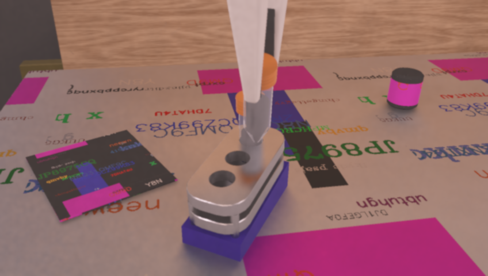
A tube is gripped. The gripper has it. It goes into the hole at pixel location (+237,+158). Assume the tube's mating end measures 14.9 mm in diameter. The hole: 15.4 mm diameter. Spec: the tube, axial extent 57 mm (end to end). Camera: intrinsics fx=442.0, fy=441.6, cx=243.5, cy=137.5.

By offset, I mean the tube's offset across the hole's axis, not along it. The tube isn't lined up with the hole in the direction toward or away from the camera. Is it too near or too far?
Too near
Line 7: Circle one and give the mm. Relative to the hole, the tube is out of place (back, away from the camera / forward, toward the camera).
Forward, toward the camera, 3.9 mm
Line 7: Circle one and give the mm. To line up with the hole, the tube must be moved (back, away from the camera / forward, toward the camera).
Back, away from the camera, 3.9 mm
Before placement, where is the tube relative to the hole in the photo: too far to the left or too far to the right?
It's too far to the right.
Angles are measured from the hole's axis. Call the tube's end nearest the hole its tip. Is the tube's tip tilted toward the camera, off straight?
No.
